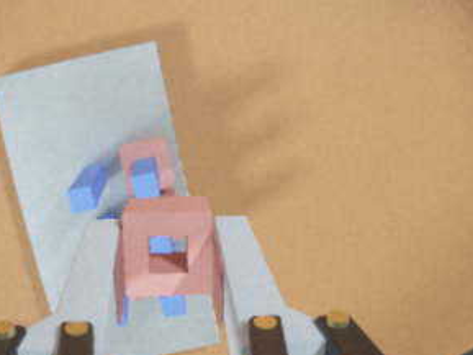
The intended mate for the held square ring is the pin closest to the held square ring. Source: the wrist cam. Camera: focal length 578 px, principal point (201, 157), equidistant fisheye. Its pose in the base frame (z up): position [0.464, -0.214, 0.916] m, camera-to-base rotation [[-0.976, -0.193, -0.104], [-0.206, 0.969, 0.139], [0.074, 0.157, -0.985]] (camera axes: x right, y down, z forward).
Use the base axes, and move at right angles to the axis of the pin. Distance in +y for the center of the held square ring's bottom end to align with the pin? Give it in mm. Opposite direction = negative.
3

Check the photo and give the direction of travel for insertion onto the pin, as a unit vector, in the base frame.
[0.00, 0.00, -1.00]

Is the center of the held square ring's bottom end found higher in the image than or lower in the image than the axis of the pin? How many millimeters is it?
1 mm higher

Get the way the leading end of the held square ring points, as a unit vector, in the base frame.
[-0.01, -0.01, -1.00]

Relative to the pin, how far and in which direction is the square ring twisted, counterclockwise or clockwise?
It's twisted 11° clockwise.

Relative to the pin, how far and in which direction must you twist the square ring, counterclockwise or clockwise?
Twist it 11° counterclockwise.
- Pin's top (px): (145, 186)
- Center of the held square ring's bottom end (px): (167, 235)
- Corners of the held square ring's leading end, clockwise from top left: (126, 197), (206, 195), (208, 271), (129, 273)
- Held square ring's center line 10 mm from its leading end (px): (168, 245)
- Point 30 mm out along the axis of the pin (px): (143, 202)
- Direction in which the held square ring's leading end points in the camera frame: [-0.07, -0.16, 0.98]

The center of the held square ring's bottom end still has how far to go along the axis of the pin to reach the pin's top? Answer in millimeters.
Hard to tell from nearly end-on: roughly 66 to 93 mm. A look from the side would settle it.
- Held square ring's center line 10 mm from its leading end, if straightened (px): (168, 245)
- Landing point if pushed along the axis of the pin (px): (164, 184)
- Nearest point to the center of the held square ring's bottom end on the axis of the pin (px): (140, 238)
